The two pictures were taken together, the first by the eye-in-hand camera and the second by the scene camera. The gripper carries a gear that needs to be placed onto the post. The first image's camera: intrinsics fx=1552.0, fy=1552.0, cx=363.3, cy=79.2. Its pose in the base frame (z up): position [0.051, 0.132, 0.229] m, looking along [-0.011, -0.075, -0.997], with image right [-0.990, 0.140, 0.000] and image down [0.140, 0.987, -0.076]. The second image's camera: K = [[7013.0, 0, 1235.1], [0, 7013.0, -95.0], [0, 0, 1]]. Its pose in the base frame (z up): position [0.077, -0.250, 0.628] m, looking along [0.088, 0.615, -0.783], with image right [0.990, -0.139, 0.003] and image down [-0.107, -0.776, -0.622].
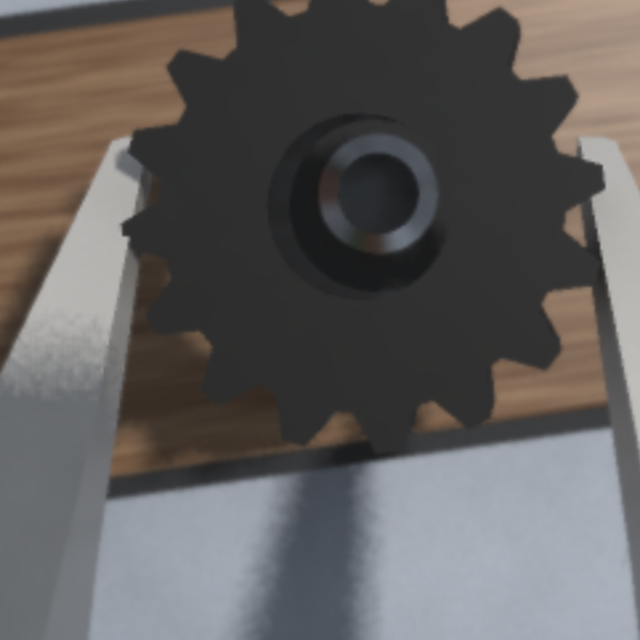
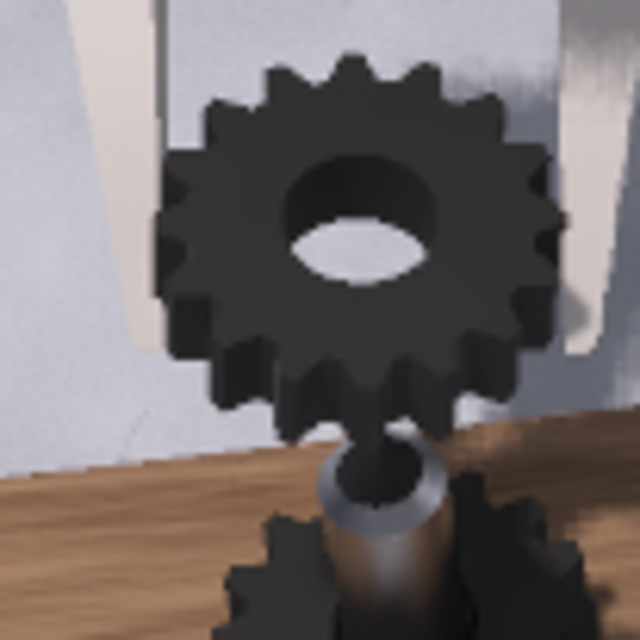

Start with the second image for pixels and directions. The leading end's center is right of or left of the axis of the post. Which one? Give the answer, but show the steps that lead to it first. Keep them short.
Leading end at (357, 283), post at (379, 471)
Gap along the axis ≈ 29.6 mm
Pushed straight on, it lands at (387, 461)
Its miss has a component of 8.9 px right
Scale that way ≈ 10.54 px/mm
Offset = 8.9 / 10.54 = 0.8 mm
So: Right

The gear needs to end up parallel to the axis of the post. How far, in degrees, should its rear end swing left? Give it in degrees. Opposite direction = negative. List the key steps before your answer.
Leading end at (357, 283)
10 mm back along its center line: (360, 219)
If it were straight, that would be at (347, 219)
The difference has a component of 12.8 px right
At about 11.04 px/mm, that's 12.8 / 11.04 = 1.2 mm
Its rear end leans asin(1.2 / 10) = 7° that way, so its leading end points left
So: +7

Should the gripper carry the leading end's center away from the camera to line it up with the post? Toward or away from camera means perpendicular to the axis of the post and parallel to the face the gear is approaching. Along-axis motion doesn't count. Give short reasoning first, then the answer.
Leading end at (357, 283), post at (379, 471)
Gap along the axis ≈ 29.6 mm
Pushed straight on, it lands at (387, 461)
Its miss has a component of 8.0 px away from the camera
Scale that way ≈ 8.63 px/mm
Offset = 8.0 / 8.63 = 0.9 mm
So: No

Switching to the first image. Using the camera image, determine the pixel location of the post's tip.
(378, 193)

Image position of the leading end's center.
(374, 205)

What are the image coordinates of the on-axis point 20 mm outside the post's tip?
(380, 192)

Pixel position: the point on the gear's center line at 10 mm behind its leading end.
(359, 206)

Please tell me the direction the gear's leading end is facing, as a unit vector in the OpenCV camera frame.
[0.12, 0.07, 0.99]

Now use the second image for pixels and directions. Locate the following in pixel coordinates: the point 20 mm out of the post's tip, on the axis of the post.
(359, 351)

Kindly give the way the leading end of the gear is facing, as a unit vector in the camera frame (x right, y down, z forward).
[-0.12, 0.62, 0.78]

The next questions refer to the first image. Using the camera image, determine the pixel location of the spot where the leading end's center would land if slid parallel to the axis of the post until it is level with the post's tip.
(372, 204)

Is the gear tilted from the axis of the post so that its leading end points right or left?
Right
